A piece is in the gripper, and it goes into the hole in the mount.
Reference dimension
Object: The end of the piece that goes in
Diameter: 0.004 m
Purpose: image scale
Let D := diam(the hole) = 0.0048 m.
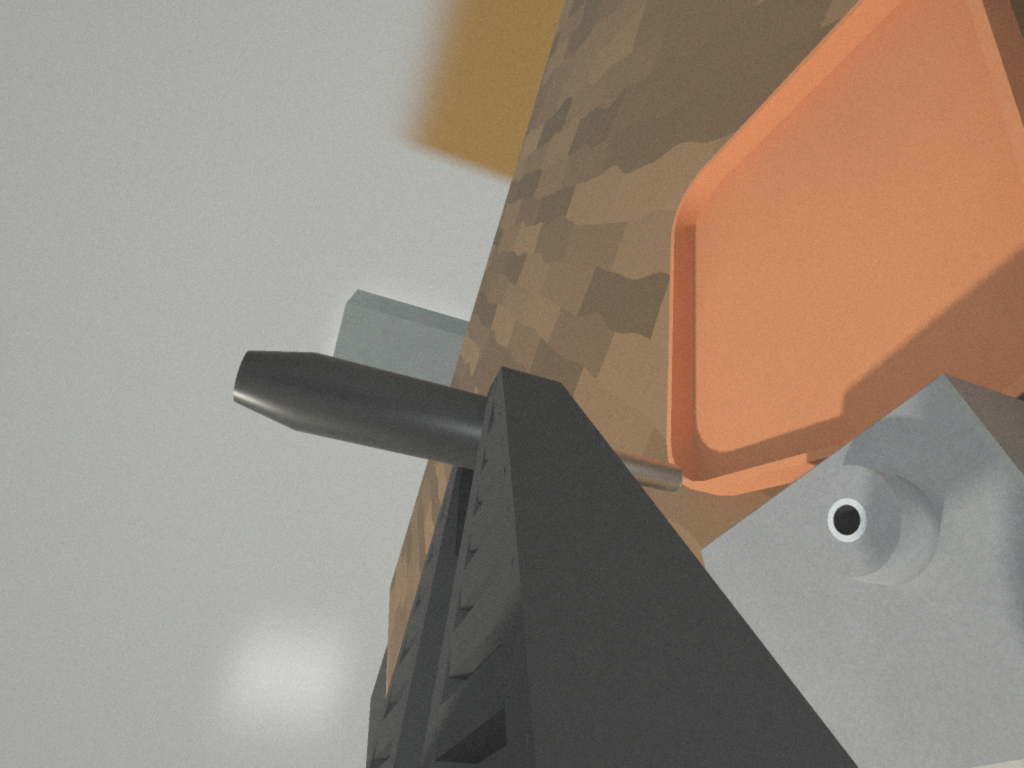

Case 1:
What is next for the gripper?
It's lined up and straight, so guide it straight in.
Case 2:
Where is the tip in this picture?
x=676, y=479
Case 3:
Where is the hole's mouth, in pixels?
x=846, y=519
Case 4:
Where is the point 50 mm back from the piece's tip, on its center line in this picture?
x=313, y=393
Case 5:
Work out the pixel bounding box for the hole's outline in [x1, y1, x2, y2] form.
[833, 504, 860, 535]
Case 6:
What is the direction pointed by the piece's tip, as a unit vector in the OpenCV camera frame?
[0.94, 0.24, 0.25]
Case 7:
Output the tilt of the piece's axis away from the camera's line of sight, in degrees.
56 degrees
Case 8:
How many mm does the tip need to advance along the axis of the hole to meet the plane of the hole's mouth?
30.9 mm
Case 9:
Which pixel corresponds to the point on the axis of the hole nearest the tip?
x=676, y=479
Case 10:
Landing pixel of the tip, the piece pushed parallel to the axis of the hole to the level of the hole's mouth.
x=847, y=520
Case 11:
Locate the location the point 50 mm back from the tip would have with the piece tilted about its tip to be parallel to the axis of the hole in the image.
x=313, y=392
